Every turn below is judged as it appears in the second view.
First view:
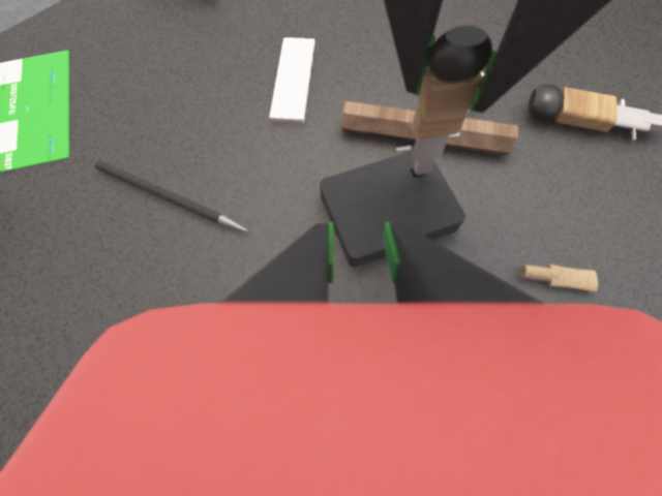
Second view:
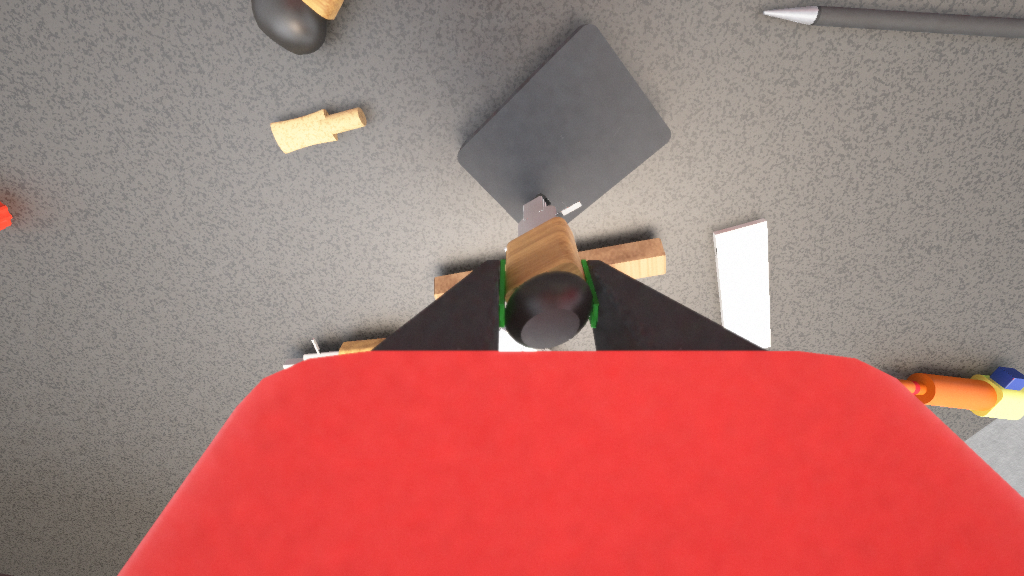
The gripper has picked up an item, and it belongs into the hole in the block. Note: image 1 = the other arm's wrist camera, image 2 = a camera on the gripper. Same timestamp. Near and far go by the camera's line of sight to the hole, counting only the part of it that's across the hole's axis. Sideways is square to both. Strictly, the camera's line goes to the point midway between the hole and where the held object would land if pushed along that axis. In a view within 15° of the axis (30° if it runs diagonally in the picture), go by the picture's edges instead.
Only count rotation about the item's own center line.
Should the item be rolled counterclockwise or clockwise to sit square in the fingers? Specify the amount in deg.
31° clockwise
